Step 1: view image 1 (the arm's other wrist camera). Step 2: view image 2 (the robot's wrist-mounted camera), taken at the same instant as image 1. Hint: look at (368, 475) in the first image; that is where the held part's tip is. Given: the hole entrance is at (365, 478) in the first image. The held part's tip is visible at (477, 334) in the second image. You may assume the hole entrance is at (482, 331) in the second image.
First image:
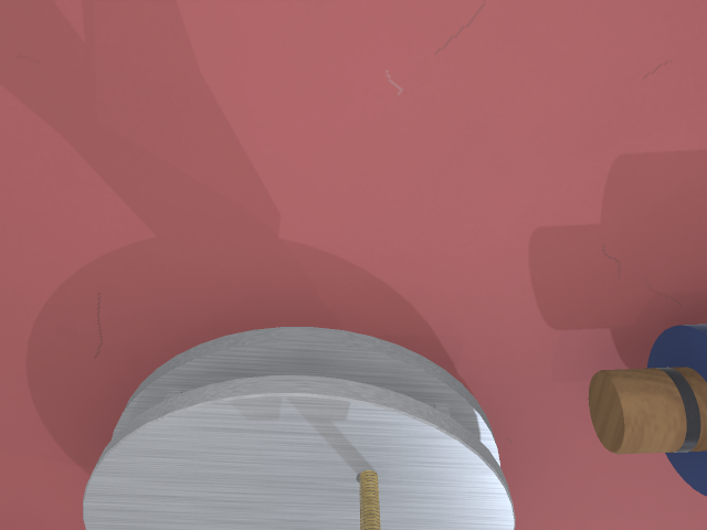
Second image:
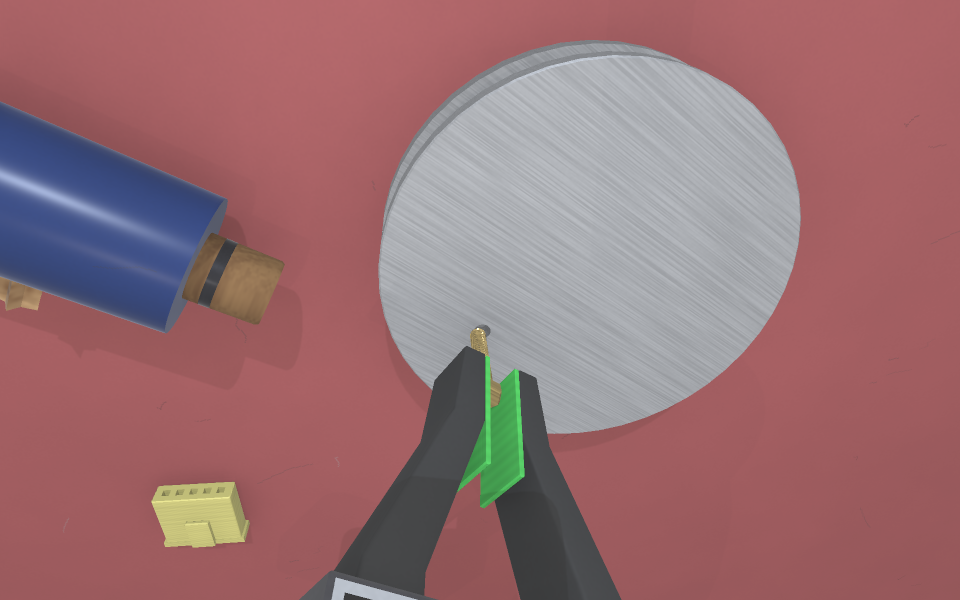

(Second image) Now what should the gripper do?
Shift the held part 1.2 mm right and 0.5 mm closer to the camera. Then slide it straight in.
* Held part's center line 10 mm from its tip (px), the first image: (370, 521)
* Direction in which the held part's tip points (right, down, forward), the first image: [-0.01, -0.52, 0.85]
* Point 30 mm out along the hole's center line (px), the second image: (496, 414)
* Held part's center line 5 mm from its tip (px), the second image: (479, 346)
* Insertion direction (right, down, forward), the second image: [-0.10, -0.52, 0.85]
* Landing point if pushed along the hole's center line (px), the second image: (477, 334)
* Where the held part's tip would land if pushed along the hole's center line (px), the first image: (368, 474)
